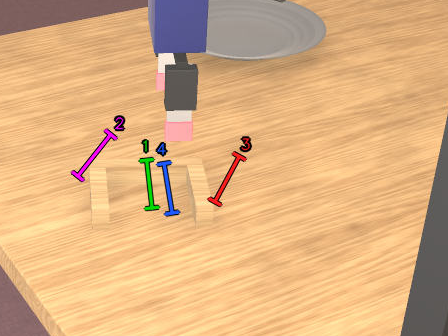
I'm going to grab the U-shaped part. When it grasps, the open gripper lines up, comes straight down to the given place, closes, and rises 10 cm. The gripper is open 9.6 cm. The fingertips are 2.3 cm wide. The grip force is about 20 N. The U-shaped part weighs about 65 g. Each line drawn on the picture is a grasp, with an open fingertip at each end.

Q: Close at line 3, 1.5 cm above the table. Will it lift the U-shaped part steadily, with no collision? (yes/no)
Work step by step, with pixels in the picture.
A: Open fingertips: (214, 201) and (239, 156)
Way in: a finger hits the U-shaped part at (201, 198).
Answer: no
